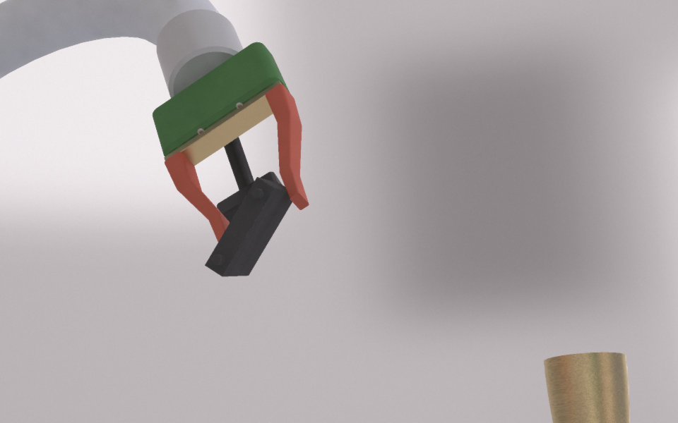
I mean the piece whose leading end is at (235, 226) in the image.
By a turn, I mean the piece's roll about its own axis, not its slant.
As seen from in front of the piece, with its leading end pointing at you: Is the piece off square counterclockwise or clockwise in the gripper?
counterclockwise

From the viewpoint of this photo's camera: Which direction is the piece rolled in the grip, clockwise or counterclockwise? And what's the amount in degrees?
counterclockwise, 26.6°

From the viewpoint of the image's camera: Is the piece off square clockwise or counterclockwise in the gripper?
counterclockwise

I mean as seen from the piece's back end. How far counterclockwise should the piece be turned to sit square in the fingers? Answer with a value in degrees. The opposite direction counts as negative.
26.6

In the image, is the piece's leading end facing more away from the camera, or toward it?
toward
